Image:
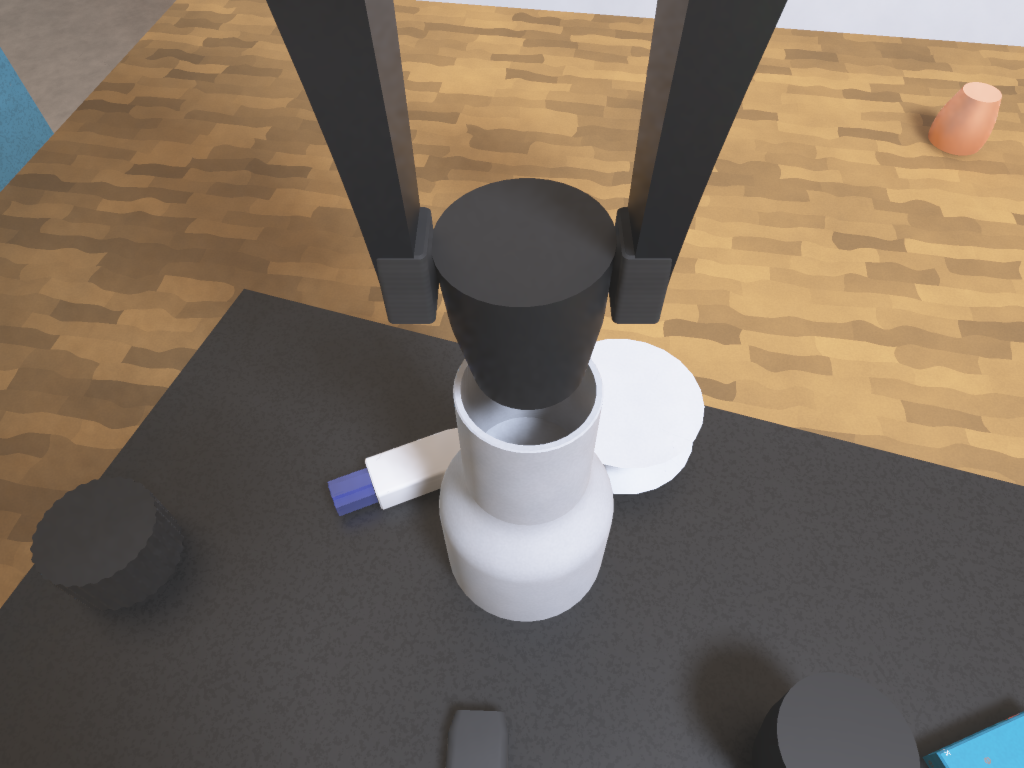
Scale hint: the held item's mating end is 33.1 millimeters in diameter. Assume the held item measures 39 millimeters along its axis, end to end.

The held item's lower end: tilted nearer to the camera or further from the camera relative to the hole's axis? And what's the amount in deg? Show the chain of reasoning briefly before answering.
If it were straight, the held item would be seen about 38° from end-on
It's seen about 37° from end-on
Its back end leans 38 - 37 = 1° nearer to the camera, so its lower end points further from the camera
So: Further, 1°
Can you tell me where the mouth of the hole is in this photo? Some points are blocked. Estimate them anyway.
(528, 387)
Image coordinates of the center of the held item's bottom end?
(528, 362)
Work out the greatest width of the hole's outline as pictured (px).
136 px
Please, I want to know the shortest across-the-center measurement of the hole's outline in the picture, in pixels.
110 px
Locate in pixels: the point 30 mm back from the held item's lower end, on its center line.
(524, 271)
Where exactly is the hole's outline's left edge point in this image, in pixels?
(460, 385)
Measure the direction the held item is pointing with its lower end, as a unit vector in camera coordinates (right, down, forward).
[0.04, 0.57, 0.82]
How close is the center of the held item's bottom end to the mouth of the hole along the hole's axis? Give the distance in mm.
9.6 mm
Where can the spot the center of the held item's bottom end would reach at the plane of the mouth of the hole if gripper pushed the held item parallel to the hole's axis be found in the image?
(528, 386)
